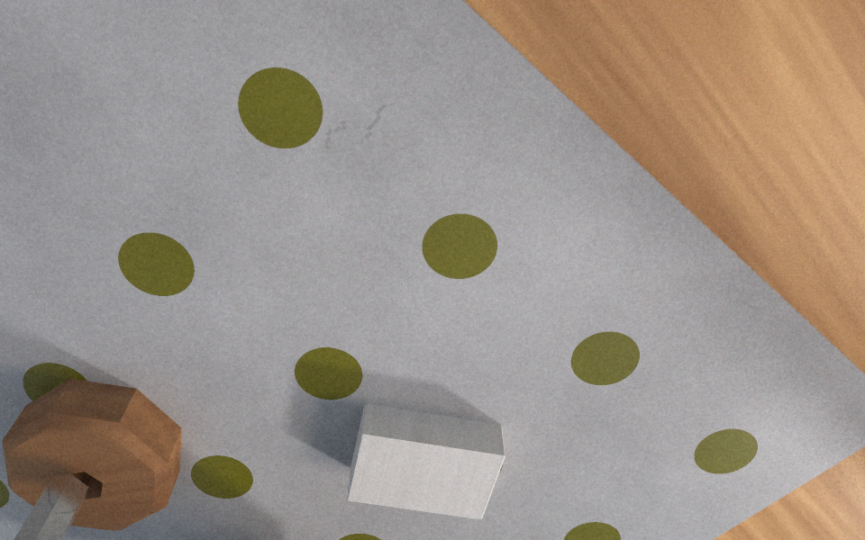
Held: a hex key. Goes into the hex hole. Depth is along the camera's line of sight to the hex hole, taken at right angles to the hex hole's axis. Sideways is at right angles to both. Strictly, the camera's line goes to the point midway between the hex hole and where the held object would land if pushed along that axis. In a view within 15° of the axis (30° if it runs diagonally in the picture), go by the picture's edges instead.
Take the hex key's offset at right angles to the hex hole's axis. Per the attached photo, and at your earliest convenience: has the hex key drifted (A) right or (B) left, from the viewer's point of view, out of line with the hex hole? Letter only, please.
B
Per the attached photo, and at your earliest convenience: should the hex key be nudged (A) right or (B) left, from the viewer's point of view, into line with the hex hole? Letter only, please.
A
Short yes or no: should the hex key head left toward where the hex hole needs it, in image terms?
No
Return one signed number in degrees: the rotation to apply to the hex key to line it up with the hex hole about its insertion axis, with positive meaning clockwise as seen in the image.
-5
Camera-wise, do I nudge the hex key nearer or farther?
farther
